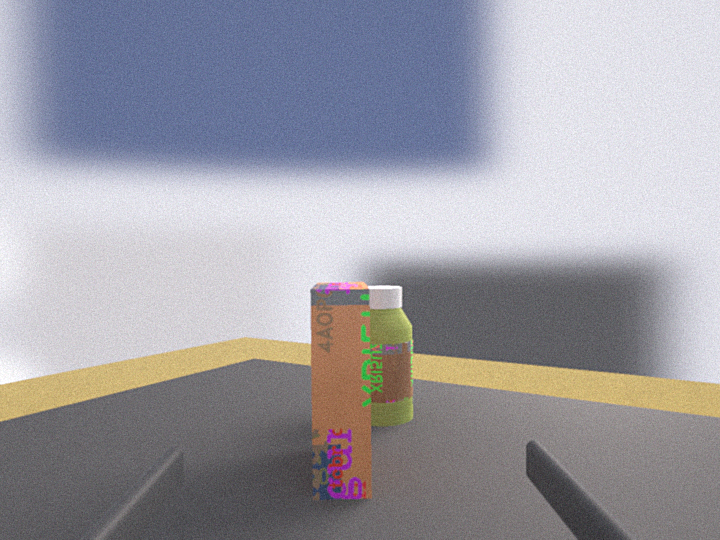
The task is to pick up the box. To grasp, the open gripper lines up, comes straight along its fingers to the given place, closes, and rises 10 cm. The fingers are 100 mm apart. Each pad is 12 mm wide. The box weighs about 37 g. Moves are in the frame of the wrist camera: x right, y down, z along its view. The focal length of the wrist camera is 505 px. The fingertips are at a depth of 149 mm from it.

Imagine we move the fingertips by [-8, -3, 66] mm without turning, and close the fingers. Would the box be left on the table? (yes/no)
yes

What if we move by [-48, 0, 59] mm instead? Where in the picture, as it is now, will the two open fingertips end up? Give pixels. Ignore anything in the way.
[119, 408] and [362, 404]

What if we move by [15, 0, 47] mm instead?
[264, 417] and [523, 413]

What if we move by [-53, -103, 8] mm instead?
[20, 121] and [345, 119]

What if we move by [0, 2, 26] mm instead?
[210, 441] and [500, 436]
